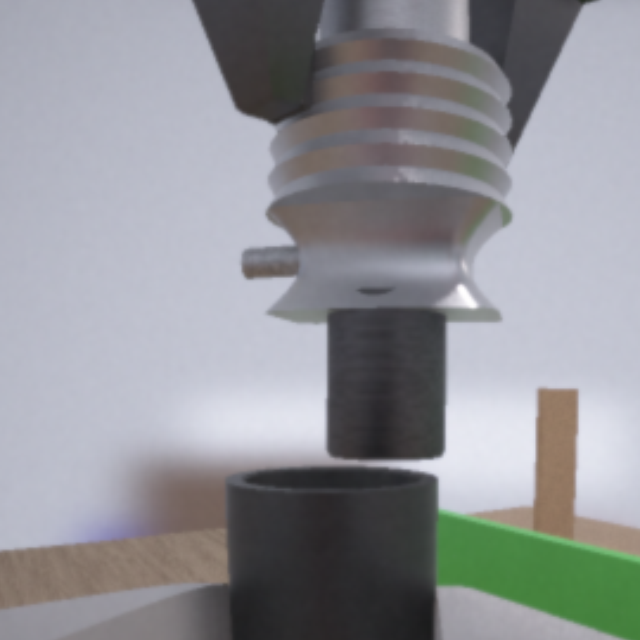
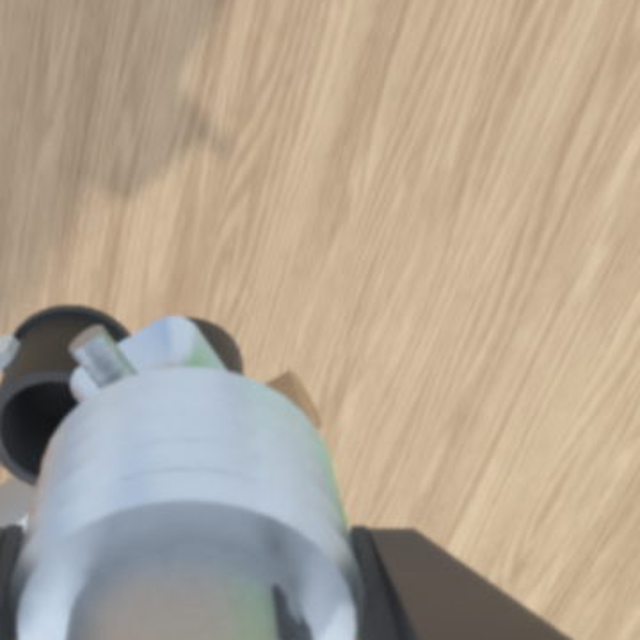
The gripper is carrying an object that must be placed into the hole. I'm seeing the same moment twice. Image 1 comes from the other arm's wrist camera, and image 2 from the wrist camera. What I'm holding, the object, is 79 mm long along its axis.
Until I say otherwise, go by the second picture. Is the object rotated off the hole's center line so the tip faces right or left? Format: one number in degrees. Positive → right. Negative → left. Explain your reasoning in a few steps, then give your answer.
Tip at x=188, y=365
50 mm back along its center line: x=187, y=559
If it were straight, that would be at x=187, y=559
The difference has a component of 0.0 px right
At about 8.37 px/mm, that's 0.0 / 8.37 = 0.0 mm
Its back end leans asin(0.0 / 50) = 0° that way
Final answer: 0

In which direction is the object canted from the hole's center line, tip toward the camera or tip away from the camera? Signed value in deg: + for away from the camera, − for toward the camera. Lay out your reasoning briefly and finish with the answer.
If it were straight, the object would be seen about 27° from end-on
It's seen about 27° from end-on
Its back end leans 27 - 27 = 0°
Final answer: 0

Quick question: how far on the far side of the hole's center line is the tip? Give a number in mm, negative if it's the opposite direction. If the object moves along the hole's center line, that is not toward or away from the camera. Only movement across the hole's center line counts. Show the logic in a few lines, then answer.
The second picture: tip at x=188, y=365, hole at x=57, y=433
The first picture: tip at x=385, y=455, hole at x=331, y=477
Let g be the gap along the axis, d the offset away from the second picture's camera, and s the offset to the right in the second picture
s ≈ 20.8 mm
In the second picture it looks -16.6 mm out along the axis: 0.55 g + 0.83 d - 0.1 s = -16.6
In the first picture it looks 3.3 mm out along the axis: 0.99 g - 0.1 d + 0.06 s = 3.3
Solving: g = 0.3 mm, d = -17.7 mm
Final answer: -17.7

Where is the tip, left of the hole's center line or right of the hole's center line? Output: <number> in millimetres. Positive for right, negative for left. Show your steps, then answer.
Tip at x=188, y=365, hole at x=57, y=433
Gap along the axis ≈ 0.2 mm
Pushed straight in, it lands at x=188, y=364
Its miss has a component of 119.6 px right
Scale that way ≈ 5.75 px/mm
Offset = 119.6 / 5.75 = 20.8 mm
Final answer: 20.8

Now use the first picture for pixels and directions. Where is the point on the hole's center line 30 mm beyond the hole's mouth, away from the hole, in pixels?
x=334, y=225

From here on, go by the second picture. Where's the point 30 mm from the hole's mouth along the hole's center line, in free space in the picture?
x=29, y=542

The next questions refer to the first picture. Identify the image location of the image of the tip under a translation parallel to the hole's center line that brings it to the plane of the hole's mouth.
x=385, y=456
